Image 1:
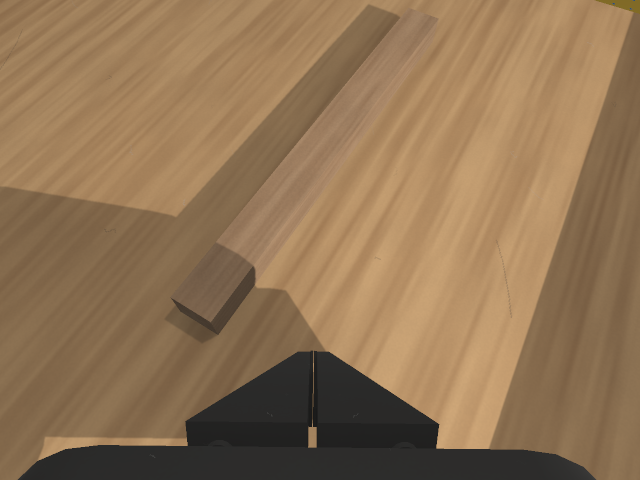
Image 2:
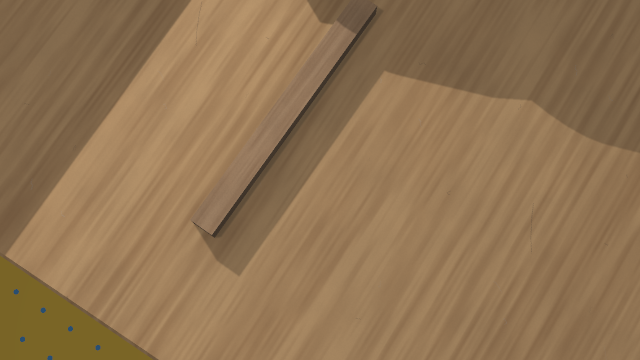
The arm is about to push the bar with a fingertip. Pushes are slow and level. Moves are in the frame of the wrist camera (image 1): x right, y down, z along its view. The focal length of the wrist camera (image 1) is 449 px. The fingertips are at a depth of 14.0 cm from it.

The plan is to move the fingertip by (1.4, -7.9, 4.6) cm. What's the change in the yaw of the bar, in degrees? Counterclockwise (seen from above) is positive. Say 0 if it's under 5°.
0

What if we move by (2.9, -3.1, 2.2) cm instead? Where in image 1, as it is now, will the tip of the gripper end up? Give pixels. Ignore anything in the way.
(395, 256)
